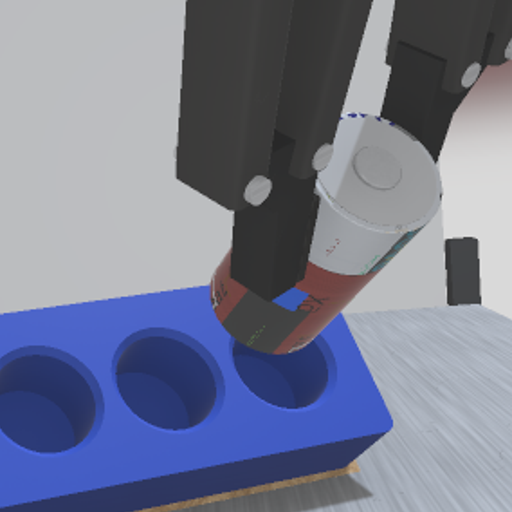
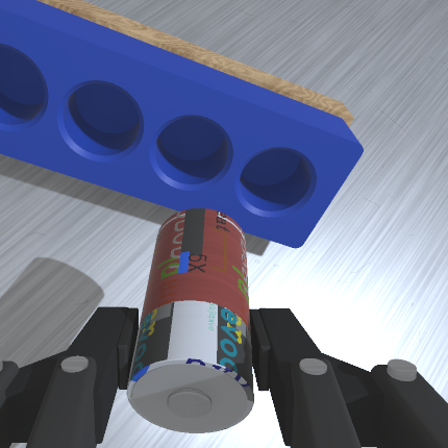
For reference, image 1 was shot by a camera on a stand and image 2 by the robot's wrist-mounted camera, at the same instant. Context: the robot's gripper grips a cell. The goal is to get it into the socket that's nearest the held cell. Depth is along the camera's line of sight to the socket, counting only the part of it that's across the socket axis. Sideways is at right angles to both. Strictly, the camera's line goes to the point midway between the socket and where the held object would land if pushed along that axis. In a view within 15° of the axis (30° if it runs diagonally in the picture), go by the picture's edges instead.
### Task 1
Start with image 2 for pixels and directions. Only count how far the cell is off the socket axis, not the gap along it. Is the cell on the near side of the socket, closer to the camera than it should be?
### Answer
No
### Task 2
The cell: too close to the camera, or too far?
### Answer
Too far
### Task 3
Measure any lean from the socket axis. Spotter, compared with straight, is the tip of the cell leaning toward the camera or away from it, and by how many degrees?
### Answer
Toward the camera, 2°
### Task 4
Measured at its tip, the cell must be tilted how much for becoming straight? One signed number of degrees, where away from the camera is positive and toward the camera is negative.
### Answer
+2°
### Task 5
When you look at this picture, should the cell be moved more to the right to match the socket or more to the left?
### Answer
left
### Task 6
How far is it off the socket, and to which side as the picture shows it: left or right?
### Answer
3.1 mm to the right
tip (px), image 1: [265, 301]
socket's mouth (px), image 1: [168, 379]
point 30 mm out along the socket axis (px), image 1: [211, 319]
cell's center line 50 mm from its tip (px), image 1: [375, 170]
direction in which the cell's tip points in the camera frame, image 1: [-0.17, 0.45, 0.88]
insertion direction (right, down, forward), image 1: [-0.20, 0.50, 0.84]
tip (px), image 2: [200, 243]
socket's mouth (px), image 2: [191, 154]
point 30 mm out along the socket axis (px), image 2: [190, 197]
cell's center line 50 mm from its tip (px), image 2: [189, 400]
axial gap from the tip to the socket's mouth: 44.8 mm
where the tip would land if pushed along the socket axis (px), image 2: [199, 170]
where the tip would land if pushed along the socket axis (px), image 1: [193, 393]
